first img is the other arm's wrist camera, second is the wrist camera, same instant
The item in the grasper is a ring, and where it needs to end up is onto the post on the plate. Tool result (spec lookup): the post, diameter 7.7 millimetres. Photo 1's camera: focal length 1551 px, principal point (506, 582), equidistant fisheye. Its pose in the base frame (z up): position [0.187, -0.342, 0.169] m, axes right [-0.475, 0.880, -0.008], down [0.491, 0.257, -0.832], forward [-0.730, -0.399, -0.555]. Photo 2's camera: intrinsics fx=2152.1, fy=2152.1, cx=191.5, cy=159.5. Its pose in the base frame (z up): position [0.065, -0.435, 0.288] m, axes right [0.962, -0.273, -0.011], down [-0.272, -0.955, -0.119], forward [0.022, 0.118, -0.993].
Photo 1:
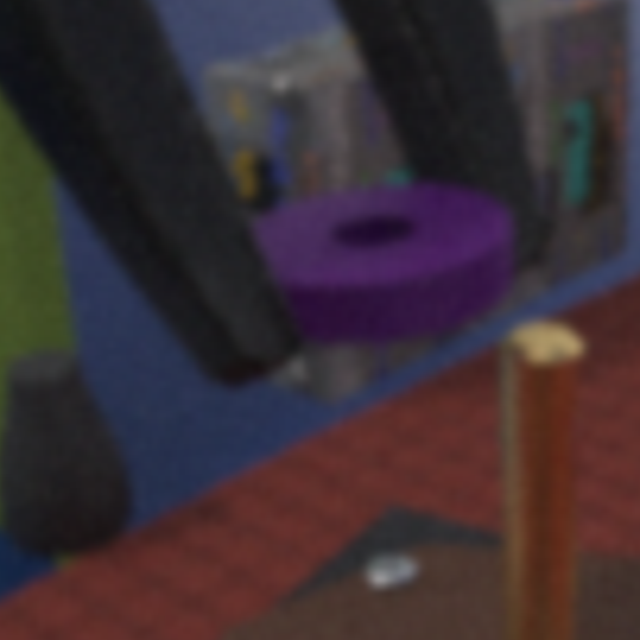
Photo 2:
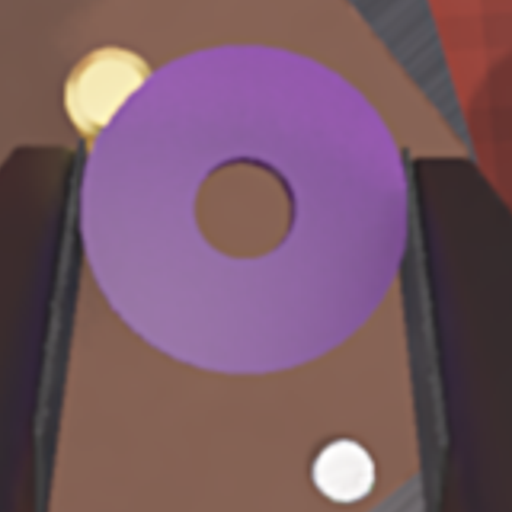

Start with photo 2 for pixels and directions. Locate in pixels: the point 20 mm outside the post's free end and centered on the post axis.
(98, 52)
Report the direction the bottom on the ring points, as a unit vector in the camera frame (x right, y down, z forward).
[-0.03, 0.09, 1.00]
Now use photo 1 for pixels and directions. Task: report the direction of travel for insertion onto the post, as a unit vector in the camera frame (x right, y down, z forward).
[0.01, 0.83, 0.55]
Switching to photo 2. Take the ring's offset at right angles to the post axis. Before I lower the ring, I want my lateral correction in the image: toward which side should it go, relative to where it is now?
The left.
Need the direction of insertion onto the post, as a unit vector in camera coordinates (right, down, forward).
[0.01, 0.12, 0.99]
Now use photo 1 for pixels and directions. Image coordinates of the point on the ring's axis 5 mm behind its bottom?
(374, 241)
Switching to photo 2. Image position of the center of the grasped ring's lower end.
(240, 213)
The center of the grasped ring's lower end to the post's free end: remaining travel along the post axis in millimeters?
5.4 mm
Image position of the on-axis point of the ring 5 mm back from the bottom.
(244, 209)
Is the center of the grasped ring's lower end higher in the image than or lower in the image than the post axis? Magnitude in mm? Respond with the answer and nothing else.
lower, 10.9 mm
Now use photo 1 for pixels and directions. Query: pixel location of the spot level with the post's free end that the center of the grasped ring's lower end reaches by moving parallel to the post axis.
(381, 339)
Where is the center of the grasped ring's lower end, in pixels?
(379, 288)
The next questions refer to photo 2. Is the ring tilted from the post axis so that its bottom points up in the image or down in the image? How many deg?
up, 2 degrees
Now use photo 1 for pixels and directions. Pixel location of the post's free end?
(540, 336)
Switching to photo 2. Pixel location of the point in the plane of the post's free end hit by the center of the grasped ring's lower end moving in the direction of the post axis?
(239, 219)
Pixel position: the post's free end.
(110, 92)
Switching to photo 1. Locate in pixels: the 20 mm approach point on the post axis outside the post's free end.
(540, 141)
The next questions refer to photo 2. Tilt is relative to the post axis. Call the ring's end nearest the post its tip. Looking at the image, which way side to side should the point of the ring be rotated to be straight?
Right
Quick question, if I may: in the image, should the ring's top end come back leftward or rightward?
It should come back 3° leftward.
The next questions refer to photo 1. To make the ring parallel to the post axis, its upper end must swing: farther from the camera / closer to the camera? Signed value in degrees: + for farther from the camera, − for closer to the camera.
0
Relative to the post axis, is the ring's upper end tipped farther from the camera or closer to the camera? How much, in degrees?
0 degrees
